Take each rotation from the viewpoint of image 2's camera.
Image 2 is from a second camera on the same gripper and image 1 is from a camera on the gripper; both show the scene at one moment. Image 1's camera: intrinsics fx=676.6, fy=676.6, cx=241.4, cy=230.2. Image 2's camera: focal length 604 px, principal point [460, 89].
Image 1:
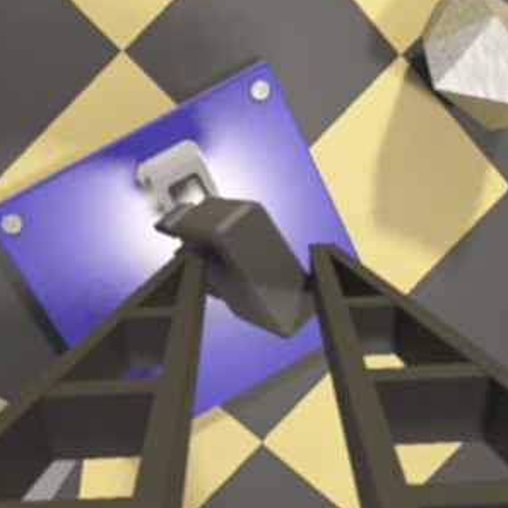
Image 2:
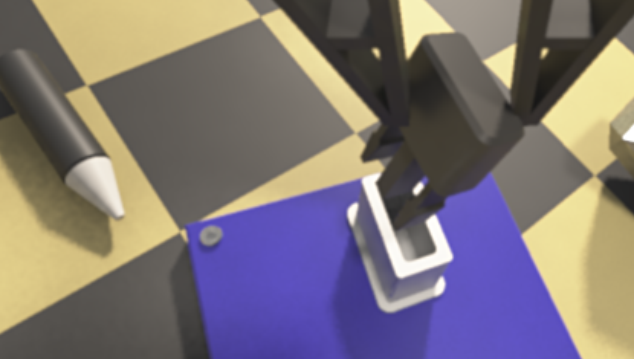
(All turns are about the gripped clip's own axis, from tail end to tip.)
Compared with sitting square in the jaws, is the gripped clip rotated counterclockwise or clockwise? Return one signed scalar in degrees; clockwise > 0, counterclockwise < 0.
-32

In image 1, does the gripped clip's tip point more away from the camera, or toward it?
Away
